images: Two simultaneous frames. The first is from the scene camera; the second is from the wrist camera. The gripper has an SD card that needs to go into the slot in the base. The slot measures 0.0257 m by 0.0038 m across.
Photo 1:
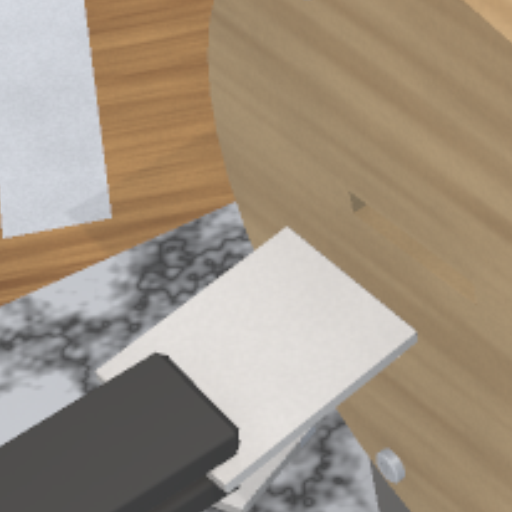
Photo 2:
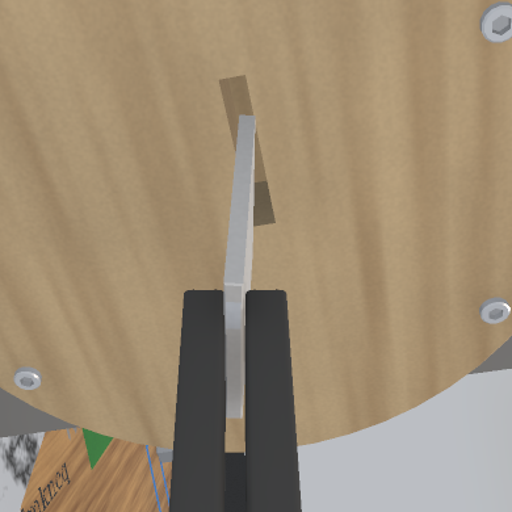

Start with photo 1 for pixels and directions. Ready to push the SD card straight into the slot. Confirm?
No. Swing the SD card's back end 6 degrees up in the image, pivoting on its leading end. Twist it 11 degrees counterclockwise, as seen from its back end. Move the SD card 0.7 mm closer to the camera. Then slide it straight in.
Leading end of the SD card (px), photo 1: (352, 282)
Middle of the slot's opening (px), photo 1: (412, 247)
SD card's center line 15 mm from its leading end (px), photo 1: (264, 351)
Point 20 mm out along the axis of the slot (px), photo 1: (287, 324)
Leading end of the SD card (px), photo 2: (246, 187)
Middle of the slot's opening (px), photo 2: (249, 156)
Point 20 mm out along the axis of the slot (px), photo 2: (250, 235)
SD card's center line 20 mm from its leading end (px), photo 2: (239, 286)
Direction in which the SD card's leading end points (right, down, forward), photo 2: [0.06, -0.75, 0.66]
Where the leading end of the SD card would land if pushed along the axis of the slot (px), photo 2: (246, 153)
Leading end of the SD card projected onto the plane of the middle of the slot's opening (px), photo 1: (409, 247)
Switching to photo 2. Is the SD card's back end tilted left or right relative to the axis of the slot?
Left
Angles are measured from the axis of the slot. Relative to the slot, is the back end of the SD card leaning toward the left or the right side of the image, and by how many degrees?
Toward the left side, 3 degrees
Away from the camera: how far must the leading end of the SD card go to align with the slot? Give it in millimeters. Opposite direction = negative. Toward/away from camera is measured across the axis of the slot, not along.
0.5
